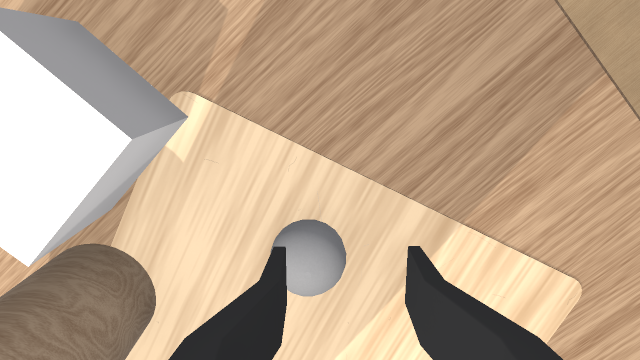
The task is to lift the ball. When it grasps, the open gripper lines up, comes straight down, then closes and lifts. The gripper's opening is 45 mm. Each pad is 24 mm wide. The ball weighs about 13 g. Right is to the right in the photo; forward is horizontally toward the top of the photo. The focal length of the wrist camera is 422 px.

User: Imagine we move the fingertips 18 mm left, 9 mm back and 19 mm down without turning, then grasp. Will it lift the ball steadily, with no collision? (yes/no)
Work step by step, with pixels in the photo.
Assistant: Open fingertips: (248, 273) and (354, 273)
Their height above the table: 30 mm
Way in: clear.
The fingers overlap it by 4 mm from their tips.
They meet a corner or a slope.
That's too steep for friction to hold.
Answer: no
